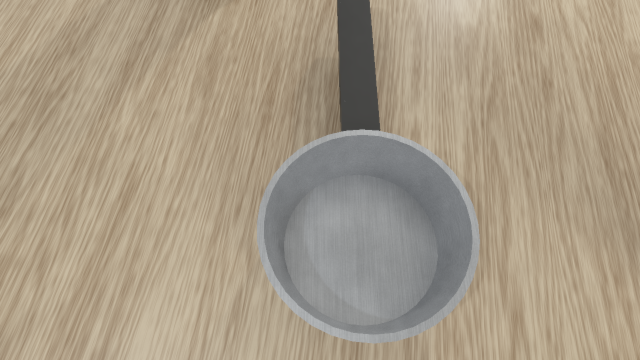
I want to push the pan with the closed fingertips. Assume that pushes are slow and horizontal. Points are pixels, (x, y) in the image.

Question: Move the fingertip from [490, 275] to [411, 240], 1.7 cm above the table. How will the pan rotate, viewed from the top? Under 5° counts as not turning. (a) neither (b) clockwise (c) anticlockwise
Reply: a
